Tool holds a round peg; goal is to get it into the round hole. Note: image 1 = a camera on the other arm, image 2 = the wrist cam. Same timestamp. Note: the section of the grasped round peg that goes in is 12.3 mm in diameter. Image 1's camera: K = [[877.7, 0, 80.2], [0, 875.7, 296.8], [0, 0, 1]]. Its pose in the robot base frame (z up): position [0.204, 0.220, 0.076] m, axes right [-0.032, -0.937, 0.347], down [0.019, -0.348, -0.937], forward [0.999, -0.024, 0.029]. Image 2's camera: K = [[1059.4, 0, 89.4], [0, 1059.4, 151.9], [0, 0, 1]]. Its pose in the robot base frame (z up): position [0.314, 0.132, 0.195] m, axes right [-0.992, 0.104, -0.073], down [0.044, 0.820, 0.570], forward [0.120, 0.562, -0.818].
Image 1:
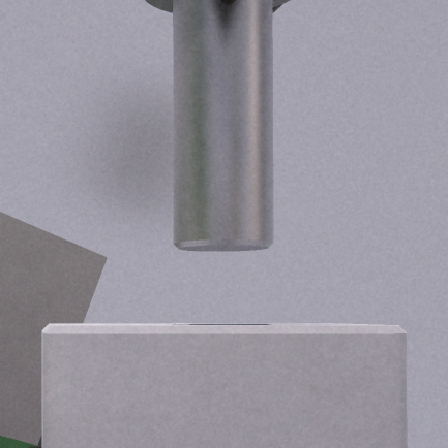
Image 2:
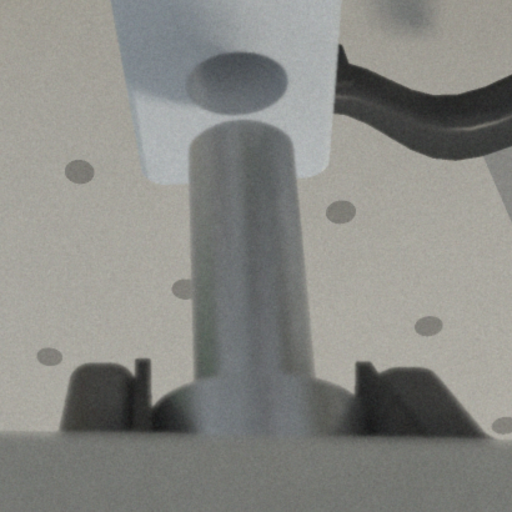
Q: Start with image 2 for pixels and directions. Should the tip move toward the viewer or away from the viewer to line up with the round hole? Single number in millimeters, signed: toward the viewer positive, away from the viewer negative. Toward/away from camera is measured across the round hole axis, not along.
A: 0.0

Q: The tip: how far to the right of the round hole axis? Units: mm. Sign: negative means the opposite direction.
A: 0.0
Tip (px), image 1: (223, 248)
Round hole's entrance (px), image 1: (223, 324)
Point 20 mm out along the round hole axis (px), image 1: (222, 163)
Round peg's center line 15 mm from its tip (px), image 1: (222, 128)
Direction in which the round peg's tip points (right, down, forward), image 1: [0.00, 1.00, -0.02]
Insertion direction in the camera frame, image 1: [0.00, 1.00, -0.02]
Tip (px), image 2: (240, 147)
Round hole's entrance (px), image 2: (236, 84)
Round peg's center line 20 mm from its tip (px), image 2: (249, 301)
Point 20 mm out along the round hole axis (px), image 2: (245, 225)
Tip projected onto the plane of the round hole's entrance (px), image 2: (236, 84)
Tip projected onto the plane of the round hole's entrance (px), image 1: (223, 324)
